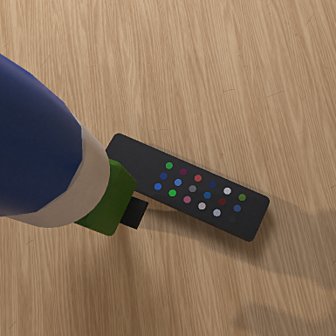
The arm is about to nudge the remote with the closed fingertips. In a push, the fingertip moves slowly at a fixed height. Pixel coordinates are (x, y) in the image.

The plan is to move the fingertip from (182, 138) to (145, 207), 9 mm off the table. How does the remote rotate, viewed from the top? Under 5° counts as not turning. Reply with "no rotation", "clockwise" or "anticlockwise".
anticlockwise
